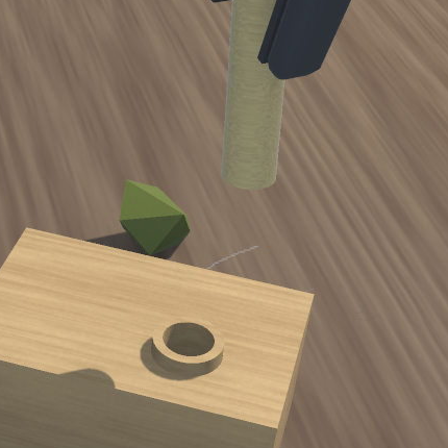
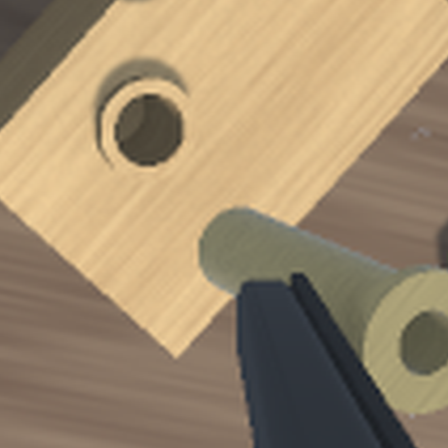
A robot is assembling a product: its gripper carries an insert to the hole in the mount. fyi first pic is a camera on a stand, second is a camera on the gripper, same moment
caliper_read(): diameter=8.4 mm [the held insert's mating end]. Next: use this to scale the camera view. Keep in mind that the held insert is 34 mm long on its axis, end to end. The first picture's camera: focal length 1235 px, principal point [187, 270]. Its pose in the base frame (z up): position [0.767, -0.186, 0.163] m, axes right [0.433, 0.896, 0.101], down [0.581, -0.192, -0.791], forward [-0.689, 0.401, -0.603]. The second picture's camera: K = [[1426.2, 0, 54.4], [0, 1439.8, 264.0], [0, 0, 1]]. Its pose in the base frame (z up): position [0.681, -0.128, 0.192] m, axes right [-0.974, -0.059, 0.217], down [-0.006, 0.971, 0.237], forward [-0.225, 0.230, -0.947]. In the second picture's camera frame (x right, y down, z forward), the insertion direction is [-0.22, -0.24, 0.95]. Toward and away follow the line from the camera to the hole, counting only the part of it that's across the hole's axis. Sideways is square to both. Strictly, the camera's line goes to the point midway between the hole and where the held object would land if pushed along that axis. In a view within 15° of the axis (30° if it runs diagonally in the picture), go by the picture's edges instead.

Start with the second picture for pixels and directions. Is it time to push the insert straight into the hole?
No. Swing the insert's back end 4° down in the image and 5° closer to the camera, pivoting on its tip. Move the insert 6.0 mm up in the image and 4.0 mm closer to the camera. Then guide it straight in.
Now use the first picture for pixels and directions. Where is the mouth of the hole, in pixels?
[188, 339]
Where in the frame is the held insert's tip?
[248, 176]
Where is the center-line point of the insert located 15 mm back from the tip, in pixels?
[255, 86]
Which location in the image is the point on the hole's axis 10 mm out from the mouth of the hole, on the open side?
[194, 292]
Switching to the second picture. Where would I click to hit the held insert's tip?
[236, 248]
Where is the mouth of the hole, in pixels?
[149, 130]
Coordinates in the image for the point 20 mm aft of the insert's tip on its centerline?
[337, 298]
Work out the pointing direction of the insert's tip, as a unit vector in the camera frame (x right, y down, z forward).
[-0.32, -0.22, 0.92]
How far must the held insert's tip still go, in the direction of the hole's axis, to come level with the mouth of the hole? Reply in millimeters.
30.5 mm
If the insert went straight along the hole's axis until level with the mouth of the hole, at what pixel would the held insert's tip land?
[150, 190]
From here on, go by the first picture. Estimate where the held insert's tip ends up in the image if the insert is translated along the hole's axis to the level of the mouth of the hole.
[225, 327]
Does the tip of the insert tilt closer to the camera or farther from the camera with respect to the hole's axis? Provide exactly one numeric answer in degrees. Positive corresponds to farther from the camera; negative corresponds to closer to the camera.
-5
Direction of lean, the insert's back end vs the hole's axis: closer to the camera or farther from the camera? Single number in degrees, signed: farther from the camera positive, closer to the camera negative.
+5
